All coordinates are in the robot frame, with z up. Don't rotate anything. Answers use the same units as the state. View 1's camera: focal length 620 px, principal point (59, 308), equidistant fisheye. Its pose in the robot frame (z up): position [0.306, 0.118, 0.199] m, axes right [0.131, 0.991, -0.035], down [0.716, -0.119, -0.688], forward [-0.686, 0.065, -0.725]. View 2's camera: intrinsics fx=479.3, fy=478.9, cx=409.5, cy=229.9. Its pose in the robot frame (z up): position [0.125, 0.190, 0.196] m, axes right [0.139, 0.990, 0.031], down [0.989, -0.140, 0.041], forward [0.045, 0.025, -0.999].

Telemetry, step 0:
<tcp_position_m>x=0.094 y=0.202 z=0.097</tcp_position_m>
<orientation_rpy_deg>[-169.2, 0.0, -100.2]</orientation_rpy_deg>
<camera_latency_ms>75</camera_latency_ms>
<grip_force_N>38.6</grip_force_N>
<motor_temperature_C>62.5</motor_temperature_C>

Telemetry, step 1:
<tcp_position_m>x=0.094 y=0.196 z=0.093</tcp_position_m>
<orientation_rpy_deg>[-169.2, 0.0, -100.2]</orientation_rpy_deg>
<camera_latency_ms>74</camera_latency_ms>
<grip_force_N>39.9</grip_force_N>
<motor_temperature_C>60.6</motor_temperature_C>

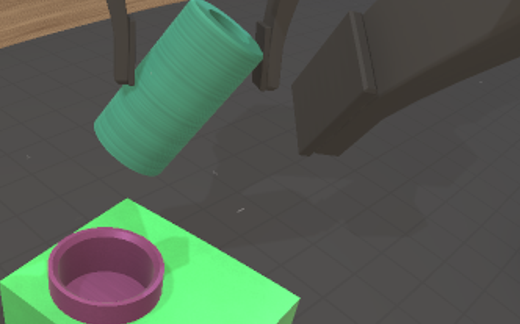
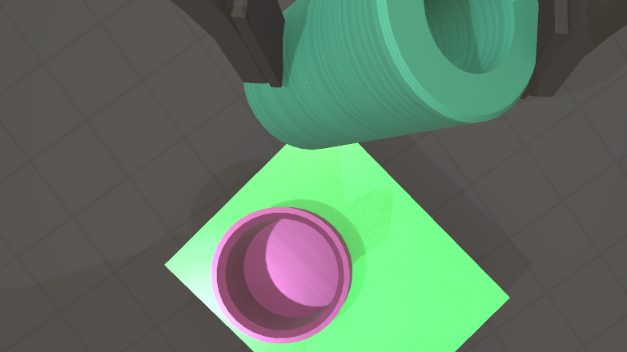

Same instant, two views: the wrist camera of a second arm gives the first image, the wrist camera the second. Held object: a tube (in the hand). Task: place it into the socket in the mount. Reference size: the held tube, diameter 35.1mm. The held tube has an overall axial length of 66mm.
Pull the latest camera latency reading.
74 ms
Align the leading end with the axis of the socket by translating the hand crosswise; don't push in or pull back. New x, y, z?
x=0.147 y=0.176 z=0.093
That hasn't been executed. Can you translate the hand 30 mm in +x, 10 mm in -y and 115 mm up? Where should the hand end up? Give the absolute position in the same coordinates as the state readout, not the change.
x=0.124 y=0.186 z=0.208
